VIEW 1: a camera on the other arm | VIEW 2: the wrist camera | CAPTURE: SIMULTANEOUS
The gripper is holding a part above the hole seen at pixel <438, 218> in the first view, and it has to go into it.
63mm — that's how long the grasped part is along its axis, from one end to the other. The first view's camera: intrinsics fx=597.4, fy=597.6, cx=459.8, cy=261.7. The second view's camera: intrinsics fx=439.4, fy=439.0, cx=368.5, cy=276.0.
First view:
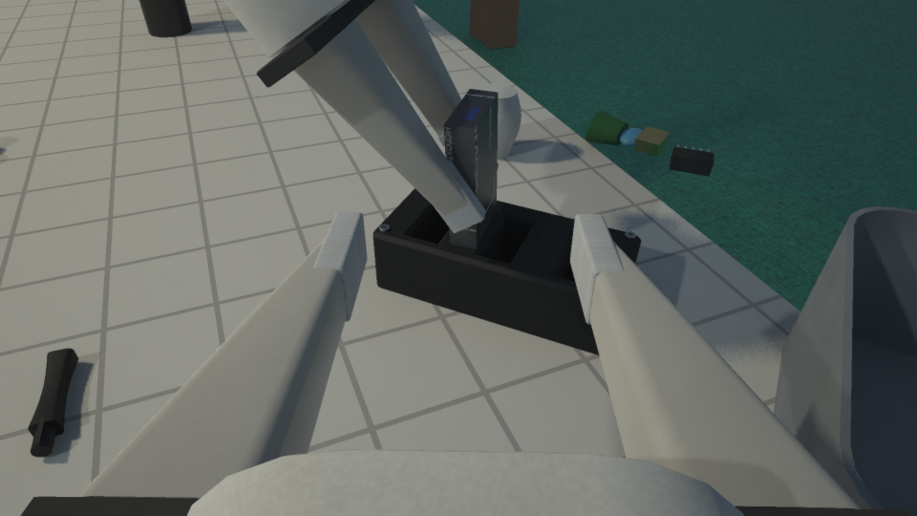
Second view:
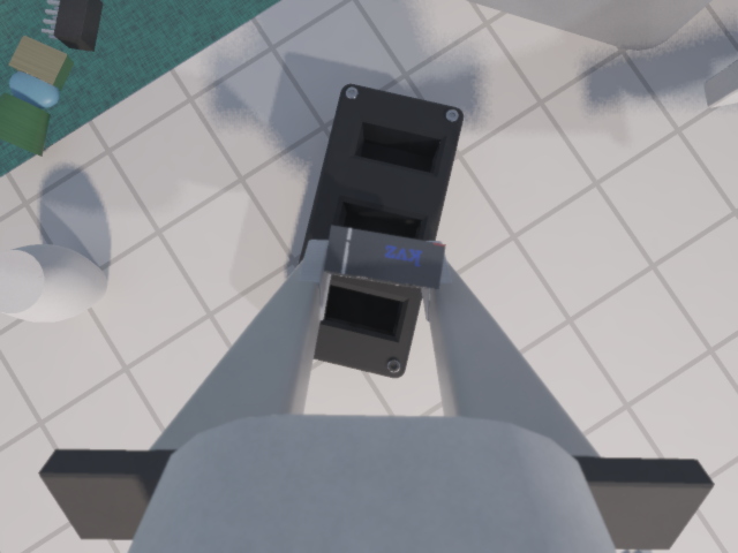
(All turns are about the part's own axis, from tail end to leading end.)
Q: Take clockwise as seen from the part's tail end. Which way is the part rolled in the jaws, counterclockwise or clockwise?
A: Clockwise
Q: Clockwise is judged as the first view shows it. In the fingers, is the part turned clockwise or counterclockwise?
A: Clockwise
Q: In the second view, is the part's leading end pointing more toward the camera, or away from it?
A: Away
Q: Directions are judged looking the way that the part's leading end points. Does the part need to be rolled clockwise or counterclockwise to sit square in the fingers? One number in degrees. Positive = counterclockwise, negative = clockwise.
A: 9
